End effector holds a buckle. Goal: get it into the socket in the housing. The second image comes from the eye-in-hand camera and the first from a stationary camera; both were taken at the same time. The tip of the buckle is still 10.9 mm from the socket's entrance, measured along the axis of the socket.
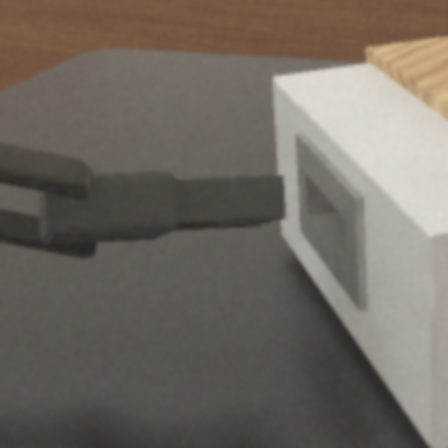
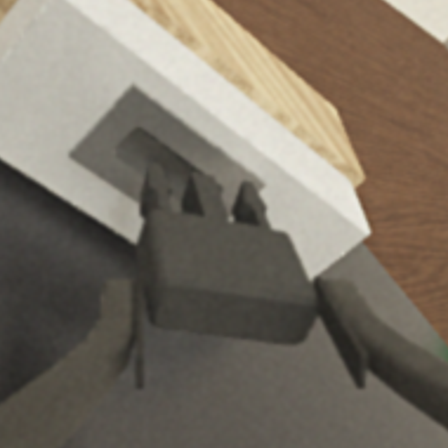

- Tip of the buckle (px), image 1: (270, 202)
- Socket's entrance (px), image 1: (325, 216)
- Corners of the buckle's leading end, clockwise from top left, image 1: (256, 187), (283, 174), (286, 218), (258, 227)
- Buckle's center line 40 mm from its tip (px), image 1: (55, 211)
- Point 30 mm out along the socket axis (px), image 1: (171, 240)
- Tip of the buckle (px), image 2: (196, 188)
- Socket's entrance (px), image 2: (169, 171)
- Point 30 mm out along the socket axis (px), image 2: (181, 259)
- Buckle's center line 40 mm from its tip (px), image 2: (234, 307)
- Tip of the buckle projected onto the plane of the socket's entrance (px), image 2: (191, 159)
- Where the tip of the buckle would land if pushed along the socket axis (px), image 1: (326, 193)

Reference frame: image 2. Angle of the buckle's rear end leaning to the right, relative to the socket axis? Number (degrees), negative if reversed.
4

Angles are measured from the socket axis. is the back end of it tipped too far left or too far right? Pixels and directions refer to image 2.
right

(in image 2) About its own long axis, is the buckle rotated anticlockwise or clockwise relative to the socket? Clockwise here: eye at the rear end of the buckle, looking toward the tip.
Anticlockwise

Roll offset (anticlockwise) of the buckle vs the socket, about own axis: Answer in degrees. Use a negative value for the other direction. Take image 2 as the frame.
25

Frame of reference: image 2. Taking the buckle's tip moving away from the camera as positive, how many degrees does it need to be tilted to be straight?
-5°

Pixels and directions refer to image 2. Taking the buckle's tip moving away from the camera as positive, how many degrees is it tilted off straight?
5°

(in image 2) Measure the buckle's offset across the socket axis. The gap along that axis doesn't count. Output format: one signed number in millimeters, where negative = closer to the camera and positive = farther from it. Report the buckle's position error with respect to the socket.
-2

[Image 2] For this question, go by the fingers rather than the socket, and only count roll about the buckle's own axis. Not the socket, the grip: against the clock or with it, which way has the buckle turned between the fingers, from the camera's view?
with

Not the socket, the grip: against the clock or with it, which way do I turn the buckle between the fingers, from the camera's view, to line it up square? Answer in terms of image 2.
against
